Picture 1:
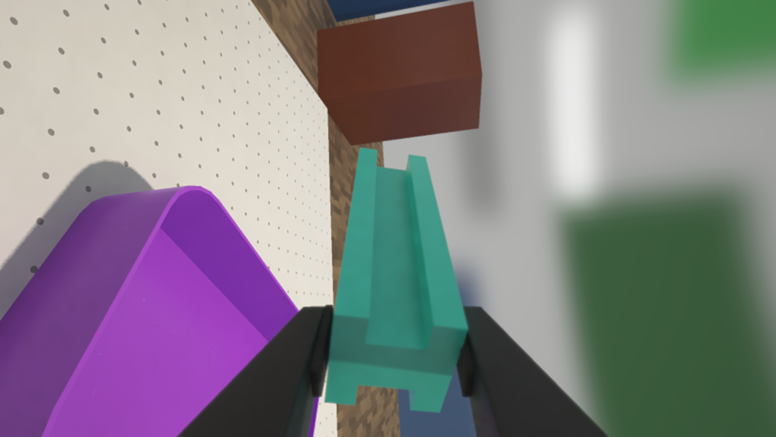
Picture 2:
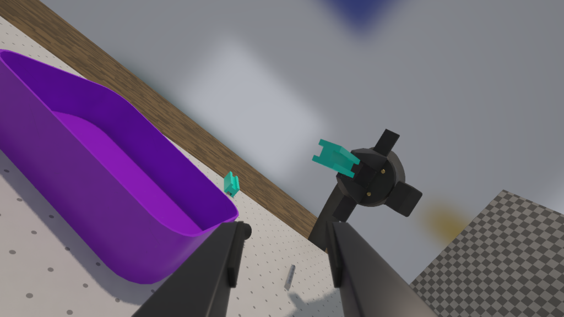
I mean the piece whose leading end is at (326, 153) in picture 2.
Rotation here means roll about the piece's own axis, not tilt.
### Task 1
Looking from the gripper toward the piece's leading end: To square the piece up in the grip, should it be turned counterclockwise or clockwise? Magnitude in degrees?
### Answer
9° counterclockwise
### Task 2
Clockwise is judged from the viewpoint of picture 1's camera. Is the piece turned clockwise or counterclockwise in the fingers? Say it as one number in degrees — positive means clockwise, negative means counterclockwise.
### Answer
9
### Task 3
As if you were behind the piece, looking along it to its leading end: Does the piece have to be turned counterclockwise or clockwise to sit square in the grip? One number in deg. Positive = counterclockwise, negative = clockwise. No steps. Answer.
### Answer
9
